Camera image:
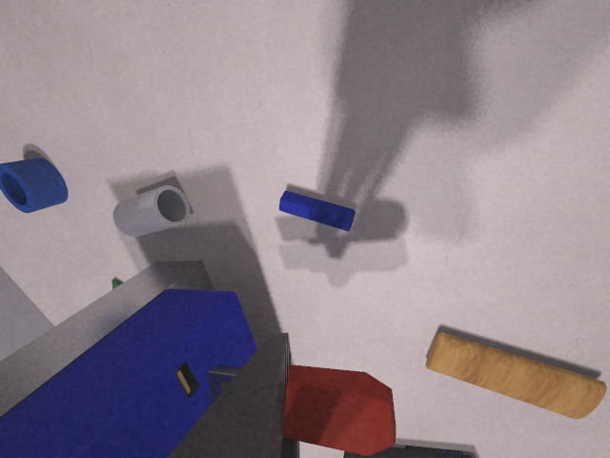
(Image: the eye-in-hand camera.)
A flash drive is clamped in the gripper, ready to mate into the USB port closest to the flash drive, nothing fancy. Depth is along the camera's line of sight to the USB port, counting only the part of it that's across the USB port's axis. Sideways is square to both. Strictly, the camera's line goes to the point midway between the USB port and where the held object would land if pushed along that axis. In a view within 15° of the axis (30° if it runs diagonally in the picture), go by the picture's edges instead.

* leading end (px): x=214, y=388
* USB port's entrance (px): x=187, y=380
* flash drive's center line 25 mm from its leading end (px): x=288, y=399
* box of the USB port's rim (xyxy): [175, 360, 199, 400]
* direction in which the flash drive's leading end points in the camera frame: [-0.92, 0.11, 0.38]
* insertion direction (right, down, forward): [-0.91, 0.06, 0.40]
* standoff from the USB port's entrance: 14.5 mm
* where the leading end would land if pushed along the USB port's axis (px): x=179, y=379
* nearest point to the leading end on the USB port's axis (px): x=222, y=388
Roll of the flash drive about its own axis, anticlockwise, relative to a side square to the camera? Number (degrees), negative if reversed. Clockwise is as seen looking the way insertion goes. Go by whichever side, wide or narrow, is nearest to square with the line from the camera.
34.0
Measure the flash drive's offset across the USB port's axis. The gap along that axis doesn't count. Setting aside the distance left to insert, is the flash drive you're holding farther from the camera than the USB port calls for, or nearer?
Nearer
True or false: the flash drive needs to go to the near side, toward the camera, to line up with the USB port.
False
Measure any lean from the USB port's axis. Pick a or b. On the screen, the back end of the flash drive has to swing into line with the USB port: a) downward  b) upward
a
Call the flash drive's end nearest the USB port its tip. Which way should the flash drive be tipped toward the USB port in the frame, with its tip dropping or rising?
rising
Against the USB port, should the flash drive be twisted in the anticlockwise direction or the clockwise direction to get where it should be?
anticlockwise
